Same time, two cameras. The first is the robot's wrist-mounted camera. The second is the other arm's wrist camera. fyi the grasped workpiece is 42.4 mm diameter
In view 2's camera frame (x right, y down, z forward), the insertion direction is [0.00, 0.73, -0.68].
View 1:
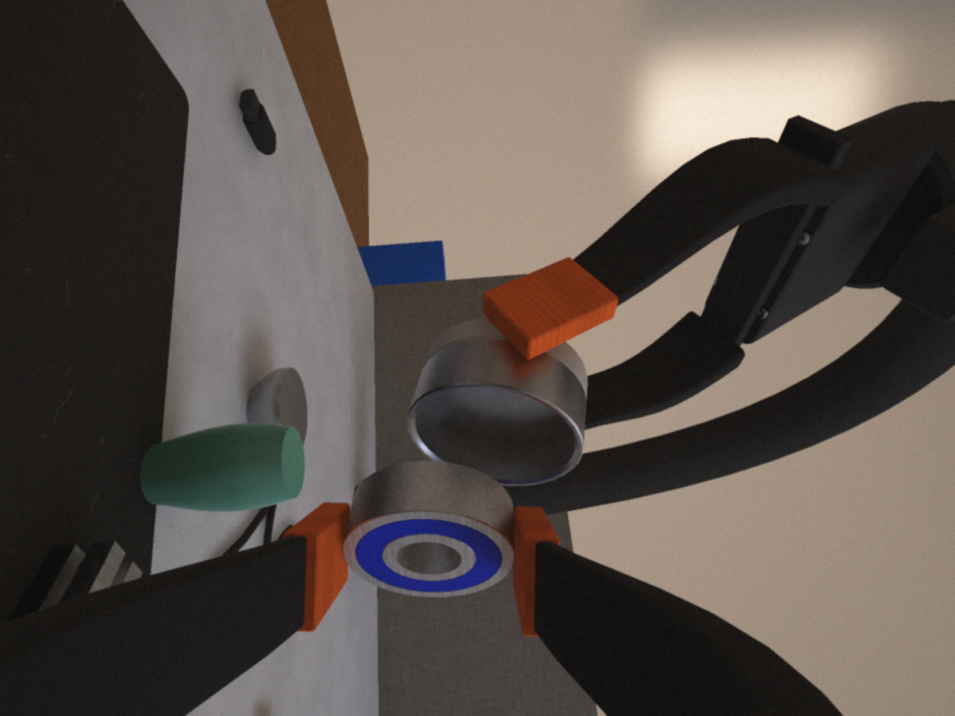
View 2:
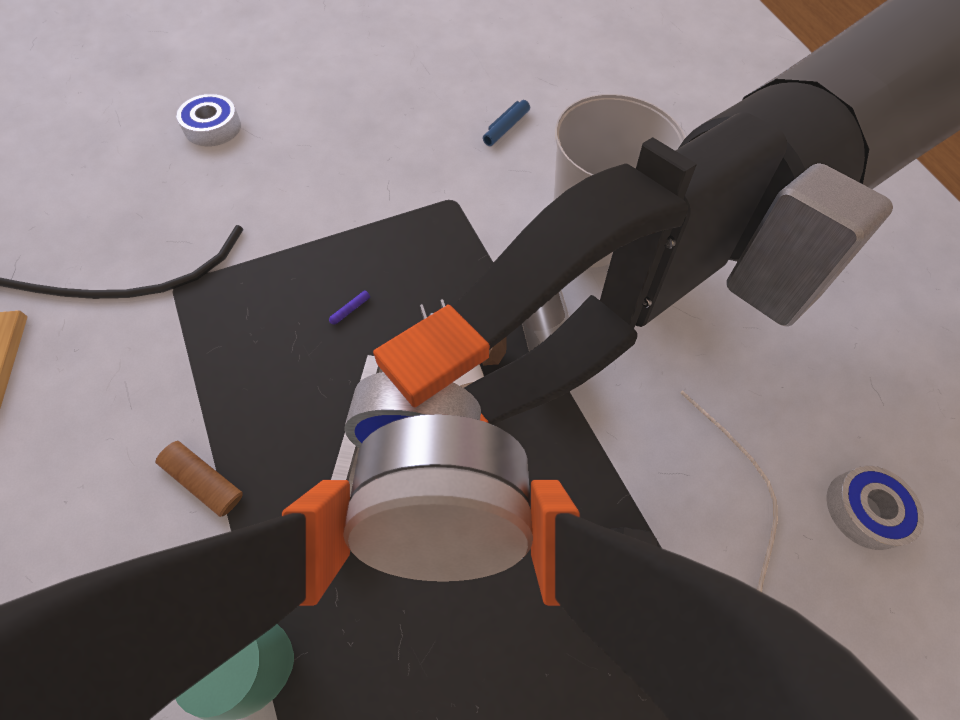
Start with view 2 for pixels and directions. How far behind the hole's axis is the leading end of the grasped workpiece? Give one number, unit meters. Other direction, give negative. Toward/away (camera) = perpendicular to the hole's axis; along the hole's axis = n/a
+0.0143
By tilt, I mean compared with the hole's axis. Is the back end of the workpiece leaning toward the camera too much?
Yes
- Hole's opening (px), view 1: (492, 440)
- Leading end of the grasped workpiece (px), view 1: (433, 510)
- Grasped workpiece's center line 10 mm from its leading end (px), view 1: (430, 545)
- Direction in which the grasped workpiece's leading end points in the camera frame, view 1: [0.01, -0.66, 0.75]
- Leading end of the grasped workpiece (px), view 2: (410, 441)
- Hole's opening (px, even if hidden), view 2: (443, 464)
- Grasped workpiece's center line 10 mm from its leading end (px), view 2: (416, 414)
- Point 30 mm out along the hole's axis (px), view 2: (447, 383)
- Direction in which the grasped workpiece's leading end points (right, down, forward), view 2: [-0.12, 0.83, -0.55]
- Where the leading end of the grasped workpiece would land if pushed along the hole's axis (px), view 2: (405, 488)
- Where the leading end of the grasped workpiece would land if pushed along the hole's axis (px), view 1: (446, 456)
